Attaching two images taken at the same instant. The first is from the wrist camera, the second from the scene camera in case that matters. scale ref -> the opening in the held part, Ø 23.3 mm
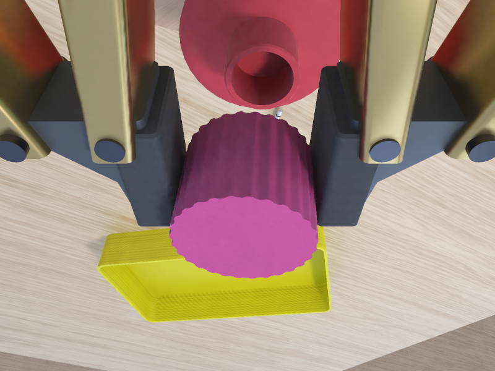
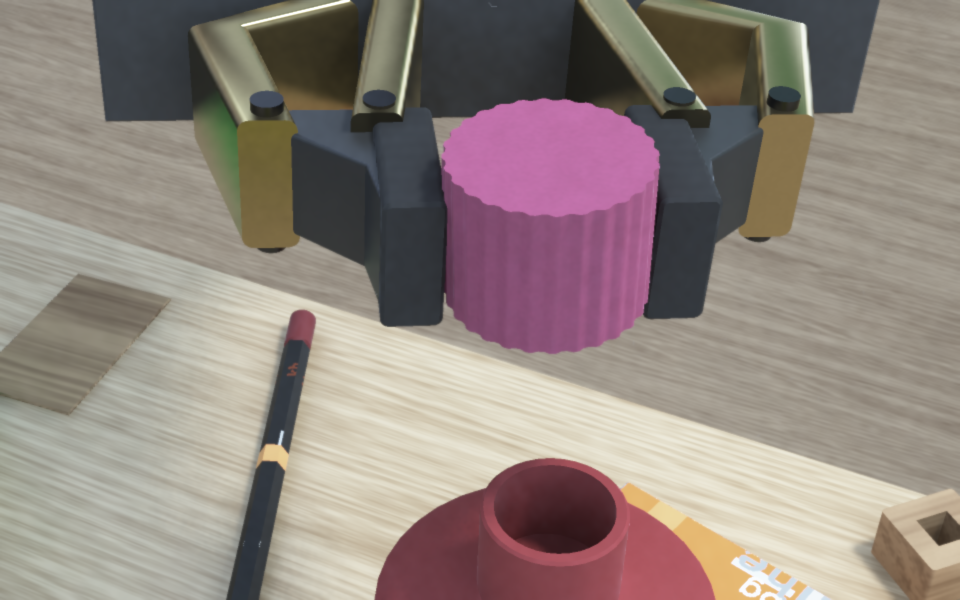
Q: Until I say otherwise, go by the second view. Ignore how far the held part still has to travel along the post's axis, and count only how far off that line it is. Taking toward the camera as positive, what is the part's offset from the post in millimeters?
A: -3.8 mm

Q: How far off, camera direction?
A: 3.8 mm too far from the camera.

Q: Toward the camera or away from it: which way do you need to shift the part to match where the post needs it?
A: Toward

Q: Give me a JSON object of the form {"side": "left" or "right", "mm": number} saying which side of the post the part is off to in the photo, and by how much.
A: {"side": "left", "mm": 3.9}

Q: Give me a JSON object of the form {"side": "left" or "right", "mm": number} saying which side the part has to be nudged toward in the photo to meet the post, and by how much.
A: {"side": "right", "mm": 3.9}

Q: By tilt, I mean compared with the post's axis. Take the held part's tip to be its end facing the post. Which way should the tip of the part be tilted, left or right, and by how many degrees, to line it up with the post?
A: Left, 1.9 degrees

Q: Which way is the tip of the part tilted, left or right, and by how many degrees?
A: Right, 1.9 degrees

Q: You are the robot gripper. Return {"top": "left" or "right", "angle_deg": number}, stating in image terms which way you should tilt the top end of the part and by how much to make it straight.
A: {"top": "right", "angle_deg": 1.9}
